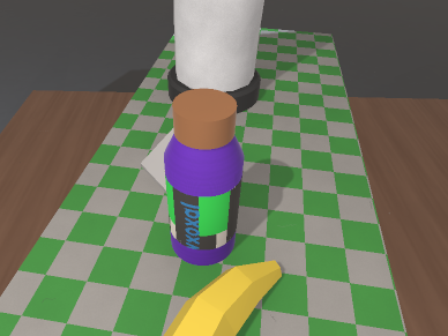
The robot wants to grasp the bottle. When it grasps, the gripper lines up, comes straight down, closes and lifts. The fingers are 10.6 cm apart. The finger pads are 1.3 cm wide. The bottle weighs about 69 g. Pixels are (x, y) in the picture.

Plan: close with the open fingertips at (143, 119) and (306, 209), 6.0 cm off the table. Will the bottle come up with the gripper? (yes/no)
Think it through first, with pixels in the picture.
Way in: clear.
The fingers overlap it by 3.4 cm from their tips.
Width at the pads: 3.8 cm
Once gripped, the pads press on it head-on.
Weight: about 69 g
Center of mass: (203, 189), 0.7 cm horizontally from the middle of where it's gripped
The pads can hold that.
Answer: yes
